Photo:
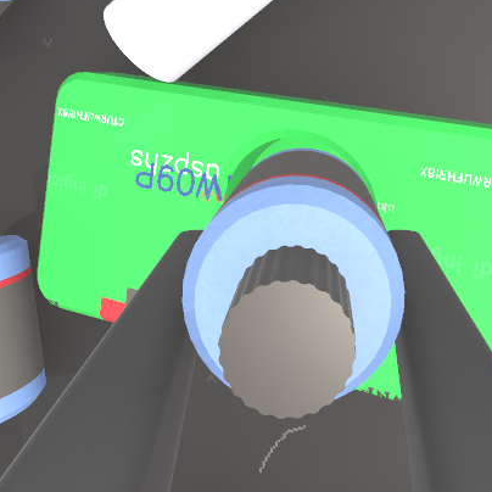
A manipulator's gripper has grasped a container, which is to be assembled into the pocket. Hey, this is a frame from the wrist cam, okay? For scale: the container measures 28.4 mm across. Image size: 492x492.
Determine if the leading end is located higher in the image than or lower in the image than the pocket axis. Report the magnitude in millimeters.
2.2 mm higher
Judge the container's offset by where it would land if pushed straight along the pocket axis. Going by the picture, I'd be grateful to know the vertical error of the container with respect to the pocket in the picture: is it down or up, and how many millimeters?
Up, 2.2 mm
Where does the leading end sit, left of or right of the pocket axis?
right
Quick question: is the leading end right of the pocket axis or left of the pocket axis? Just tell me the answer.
right
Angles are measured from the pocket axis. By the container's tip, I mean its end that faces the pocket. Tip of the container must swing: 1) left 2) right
2
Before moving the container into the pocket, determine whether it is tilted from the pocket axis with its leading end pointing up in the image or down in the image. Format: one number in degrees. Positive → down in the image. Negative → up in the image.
0
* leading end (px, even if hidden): [302, 218]
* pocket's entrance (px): [291, 217]
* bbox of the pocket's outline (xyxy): [219, 138, 369, 296]
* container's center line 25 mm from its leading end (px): [297, 259]
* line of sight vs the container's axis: 14 degrees
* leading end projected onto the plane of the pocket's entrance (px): [314, 208]
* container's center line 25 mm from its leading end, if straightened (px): [255, 256]
